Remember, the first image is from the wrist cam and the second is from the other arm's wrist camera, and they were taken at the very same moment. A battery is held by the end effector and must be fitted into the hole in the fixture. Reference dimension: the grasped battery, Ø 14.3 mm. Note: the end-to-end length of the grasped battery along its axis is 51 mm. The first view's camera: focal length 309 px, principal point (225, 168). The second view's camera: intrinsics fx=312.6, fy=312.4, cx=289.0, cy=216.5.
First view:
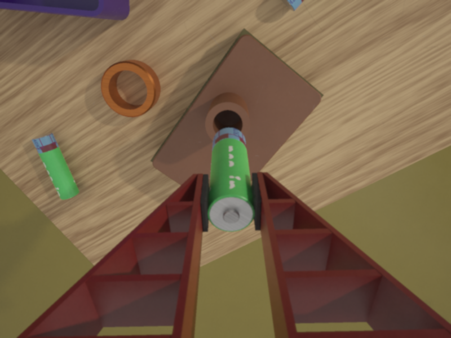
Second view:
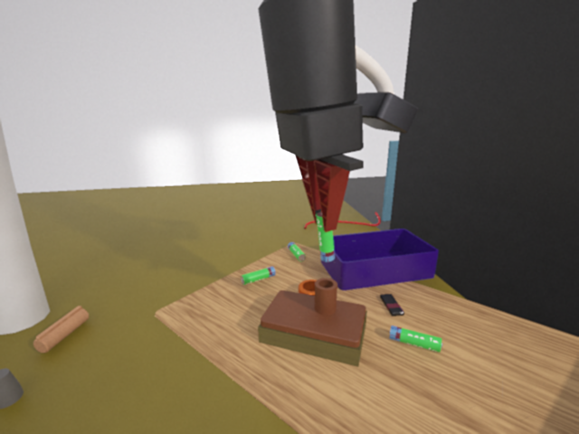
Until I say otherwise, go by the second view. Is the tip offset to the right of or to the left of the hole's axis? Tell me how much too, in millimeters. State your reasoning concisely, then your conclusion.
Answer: Tip at (327, 258), hole at (326, 283)
Gap along the axis ≈ 30.9 mm
Pushed straight in, it lands at (326, 284)
Its miss has a component of 0.8 px right
Scale that way ≈ 0.94 px/mm
Offset = 0.8 / 0.94 = 0.9 mm
So: 0.9 mm right
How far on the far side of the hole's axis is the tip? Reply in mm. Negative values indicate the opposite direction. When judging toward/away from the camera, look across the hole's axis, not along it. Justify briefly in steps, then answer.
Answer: The second view: tip at (327, 258), hole at (326, 283)
The first view: tip at (229, 142), hole at (227, 124)
Let g be the gap along the axis, d the offset away from the second view's camera, and s the offset to the right in the second view
s ≈ 0.8 mm
In the second view it looks 25.9 mm out along the axis: 0.85 g + 0.52 d = 25.9
In the first view it looks 1.2 mm across the axis (right is positive): -0.93 d + 0.37 s = 1.2
Solving: g = 31.1 mm, d = -1.0 mm
So: -1.0
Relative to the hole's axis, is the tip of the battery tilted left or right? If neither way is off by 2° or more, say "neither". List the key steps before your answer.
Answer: Tip at (327, 258)
20 mm back along its center line: (326, 241)
If it were straight, that would be at (328, 240)
The difference has a component of 2.1 px left
At about 0.99 px/mm, that's 2.1 / 0.99 = 2.1 mm
Its tail end leans asin(2.1 / 20) = 6° that way, so its tip points right
So: right
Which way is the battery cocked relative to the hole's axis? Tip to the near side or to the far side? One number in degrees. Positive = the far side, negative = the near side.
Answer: 5
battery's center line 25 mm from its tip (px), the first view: (229, 171)
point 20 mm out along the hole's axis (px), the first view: (226, 135)
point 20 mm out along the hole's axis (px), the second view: (326, 267)
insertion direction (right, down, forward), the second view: [0.01, 0.94, 0.33]
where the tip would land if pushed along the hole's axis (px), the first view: (229, 124)
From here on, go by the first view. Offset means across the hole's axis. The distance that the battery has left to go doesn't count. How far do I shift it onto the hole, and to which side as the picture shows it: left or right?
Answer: 1.2 mm to the left
